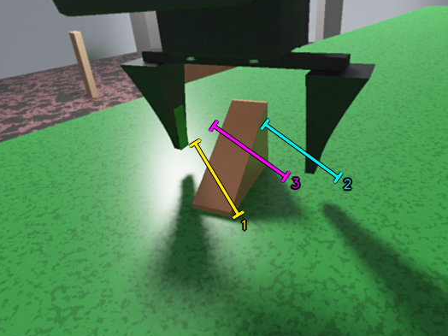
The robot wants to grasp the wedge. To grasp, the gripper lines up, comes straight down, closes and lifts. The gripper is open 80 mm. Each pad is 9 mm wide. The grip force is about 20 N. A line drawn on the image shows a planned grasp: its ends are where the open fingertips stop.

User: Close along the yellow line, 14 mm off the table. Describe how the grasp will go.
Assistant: It slips out of the fingers as they lift.
